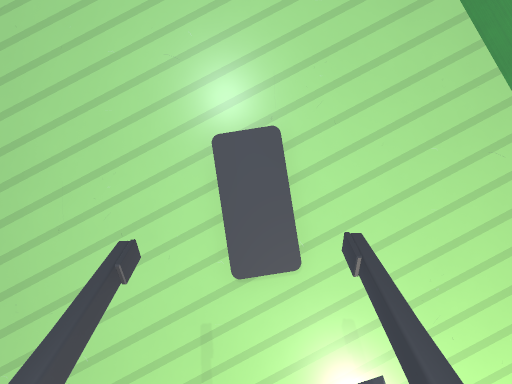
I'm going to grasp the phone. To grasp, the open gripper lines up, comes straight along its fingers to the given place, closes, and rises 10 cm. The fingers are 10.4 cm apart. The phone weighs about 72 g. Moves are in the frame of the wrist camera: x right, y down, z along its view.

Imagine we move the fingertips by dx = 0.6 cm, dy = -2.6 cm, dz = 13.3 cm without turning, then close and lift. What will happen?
It's held firmly, and lifts cleanly.

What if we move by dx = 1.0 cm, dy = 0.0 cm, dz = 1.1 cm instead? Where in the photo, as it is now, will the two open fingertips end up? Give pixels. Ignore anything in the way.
[165, 243] and [354, 237]

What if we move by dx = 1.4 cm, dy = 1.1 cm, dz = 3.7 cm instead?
[185, 253] and [346, 248]

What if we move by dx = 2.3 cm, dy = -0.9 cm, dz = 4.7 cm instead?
[201, 220] and [353, 215]

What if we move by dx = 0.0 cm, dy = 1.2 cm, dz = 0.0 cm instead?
[138, 271] and [342, 264]
